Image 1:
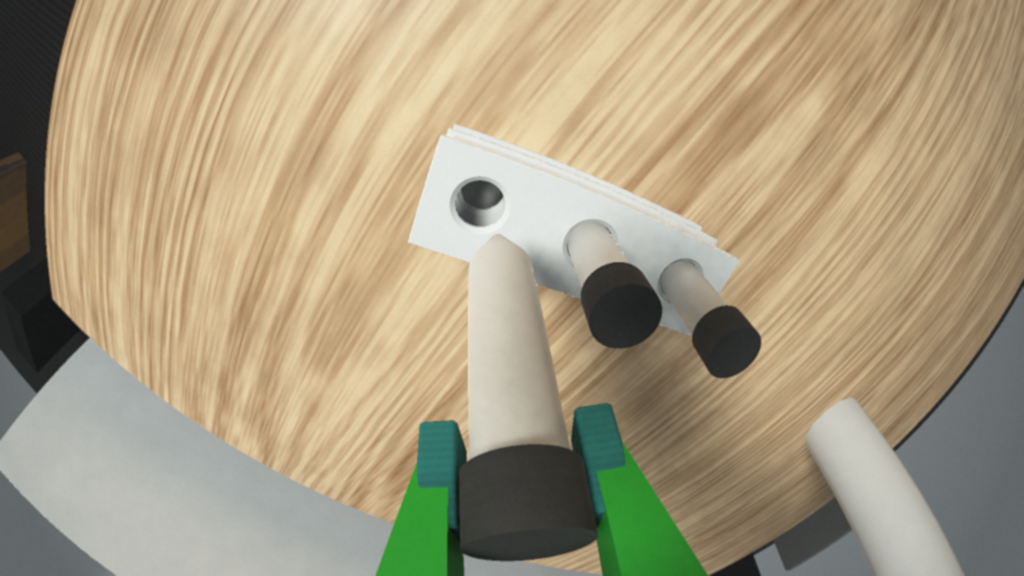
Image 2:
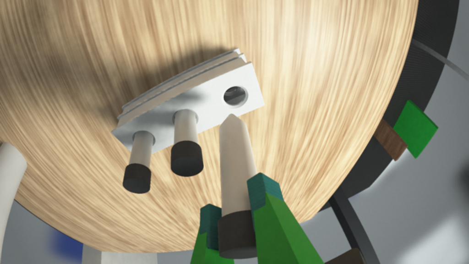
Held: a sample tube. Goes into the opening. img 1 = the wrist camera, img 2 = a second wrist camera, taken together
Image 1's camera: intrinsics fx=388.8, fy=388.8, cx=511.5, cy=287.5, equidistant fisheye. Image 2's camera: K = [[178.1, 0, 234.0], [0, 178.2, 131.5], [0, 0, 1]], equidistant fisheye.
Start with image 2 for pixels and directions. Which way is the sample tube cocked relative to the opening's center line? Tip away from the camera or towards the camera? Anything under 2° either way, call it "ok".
away
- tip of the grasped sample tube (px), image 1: (497,239)
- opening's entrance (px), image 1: (479,205)
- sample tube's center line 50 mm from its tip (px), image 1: (508,348)
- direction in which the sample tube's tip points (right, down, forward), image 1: [-0.08, -0.62, 0.78]
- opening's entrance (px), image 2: (235,97)
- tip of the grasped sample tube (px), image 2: (231,116)
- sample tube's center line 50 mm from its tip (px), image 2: (237,166)
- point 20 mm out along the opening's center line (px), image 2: (240,110)
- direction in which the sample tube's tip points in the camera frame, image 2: [-0.08, -0.62, 0.78]
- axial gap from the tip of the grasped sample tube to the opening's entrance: 24.3 mm
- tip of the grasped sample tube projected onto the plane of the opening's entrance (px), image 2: (225,99)
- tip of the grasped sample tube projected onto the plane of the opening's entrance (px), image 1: (498,216)

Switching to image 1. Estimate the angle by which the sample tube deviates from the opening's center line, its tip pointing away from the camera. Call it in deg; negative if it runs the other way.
-8

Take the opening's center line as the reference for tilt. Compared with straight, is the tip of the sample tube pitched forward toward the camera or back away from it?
The tip is pitched forward toward the camera.

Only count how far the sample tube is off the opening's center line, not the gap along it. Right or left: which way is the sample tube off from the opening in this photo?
It's off to the right.

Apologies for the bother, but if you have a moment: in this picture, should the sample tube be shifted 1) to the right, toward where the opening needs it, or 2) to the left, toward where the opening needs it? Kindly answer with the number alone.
2
